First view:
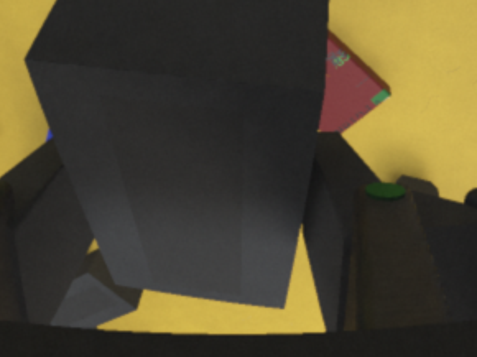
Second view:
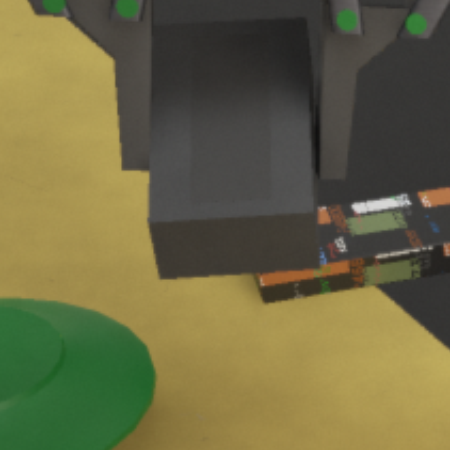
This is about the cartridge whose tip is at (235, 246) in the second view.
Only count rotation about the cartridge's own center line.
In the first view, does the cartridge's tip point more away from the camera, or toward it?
Away
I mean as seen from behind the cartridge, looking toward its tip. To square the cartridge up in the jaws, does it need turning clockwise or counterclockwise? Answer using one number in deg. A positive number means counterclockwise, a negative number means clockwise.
8
